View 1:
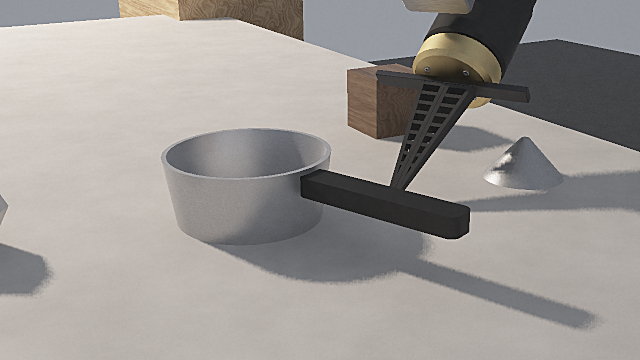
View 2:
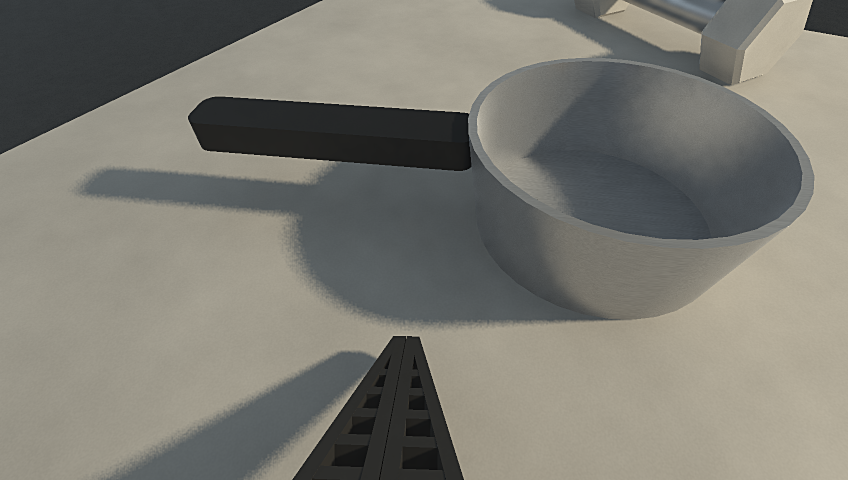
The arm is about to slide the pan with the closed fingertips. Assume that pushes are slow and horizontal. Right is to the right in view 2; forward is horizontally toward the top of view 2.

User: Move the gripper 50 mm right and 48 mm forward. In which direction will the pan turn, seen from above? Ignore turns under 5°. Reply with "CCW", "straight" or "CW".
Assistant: straight
